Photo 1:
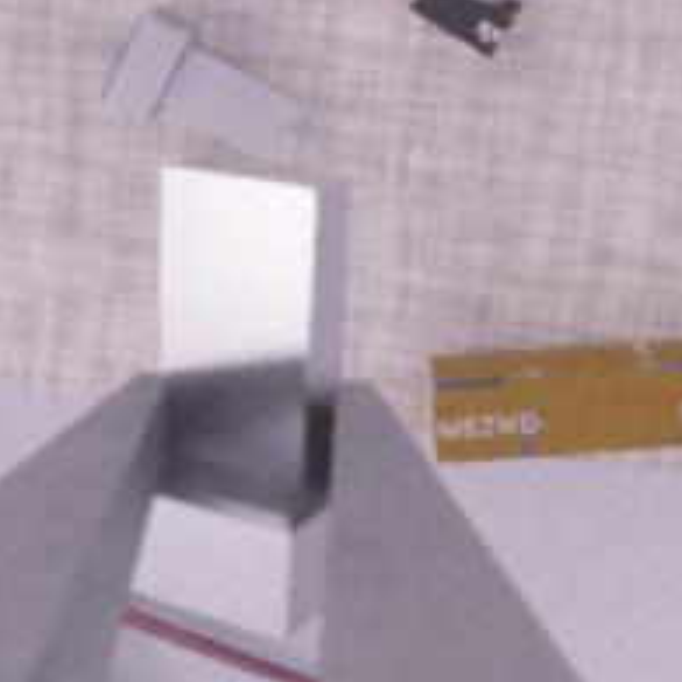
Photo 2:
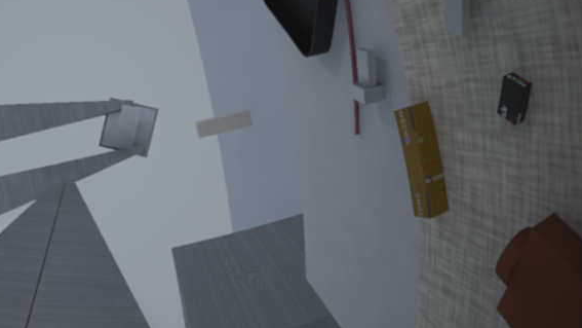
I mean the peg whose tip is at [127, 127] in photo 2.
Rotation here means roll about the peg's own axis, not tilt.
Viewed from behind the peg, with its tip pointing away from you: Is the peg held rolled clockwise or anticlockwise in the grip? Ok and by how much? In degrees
26.8° anticlockwise

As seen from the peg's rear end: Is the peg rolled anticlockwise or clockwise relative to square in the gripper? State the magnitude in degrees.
26.8° anticlockwise

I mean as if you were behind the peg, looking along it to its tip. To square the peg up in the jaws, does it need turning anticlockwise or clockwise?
clockwise

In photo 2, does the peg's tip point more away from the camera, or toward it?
toward

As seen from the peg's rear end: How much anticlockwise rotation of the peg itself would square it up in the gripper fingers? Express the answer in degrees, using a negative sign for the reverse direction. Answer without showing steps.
-26.8
